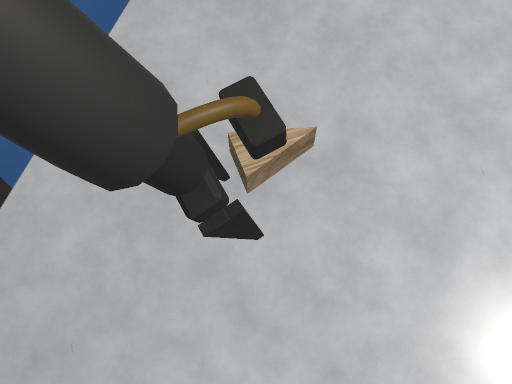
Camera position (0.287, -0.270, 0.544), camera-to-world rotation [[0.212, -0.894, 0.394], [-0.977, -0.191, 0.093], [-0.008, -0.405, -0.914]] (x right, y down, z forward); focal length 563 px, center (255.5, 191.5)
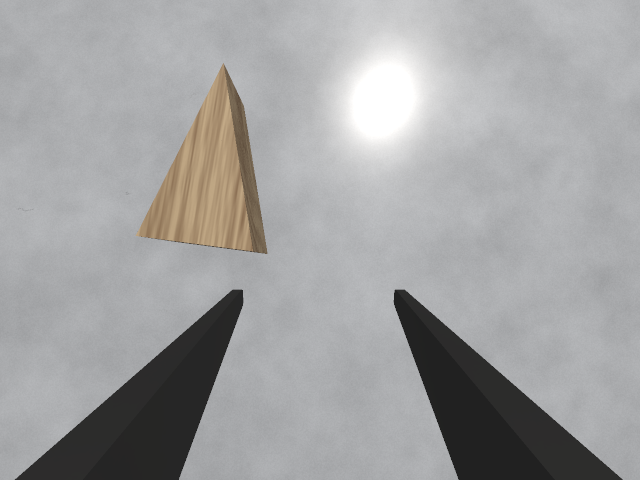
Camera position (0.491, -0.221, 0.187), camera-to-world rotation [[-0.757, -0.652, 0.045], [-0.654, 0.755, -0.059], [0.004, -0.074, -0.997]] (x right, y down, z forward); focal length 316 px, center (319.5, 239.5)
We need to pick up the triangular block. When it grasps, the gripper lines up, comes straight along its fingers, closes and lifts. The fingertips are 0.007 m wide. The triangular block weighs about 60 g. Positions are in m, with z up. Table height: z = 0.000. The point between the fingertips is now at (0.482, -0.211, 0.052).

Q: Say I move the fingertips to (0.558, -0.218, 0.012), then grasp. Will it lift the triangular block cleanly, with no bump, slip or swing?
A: Yes.

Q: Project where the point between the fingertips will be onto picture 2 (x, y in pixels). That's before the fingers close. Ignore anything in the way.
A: (223, 189)

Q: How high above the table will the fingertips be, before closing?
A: 0.012 m

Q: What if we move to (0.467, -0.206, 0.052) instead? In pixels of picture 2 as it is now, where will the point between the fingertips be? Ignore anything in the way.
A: (338, 328)

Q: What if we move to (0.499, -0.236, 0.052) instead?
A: (327, 226)

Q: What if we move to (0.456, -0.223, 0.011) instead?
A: (368, 302)

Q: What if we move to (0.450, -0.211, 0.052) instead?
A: (376, 346)

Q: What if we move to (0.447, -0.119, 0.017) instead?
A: (253, 471)

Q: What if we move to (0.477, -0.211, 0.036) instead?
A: (326, 299)

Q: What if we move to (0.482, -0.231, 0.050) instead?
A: (348, 260)
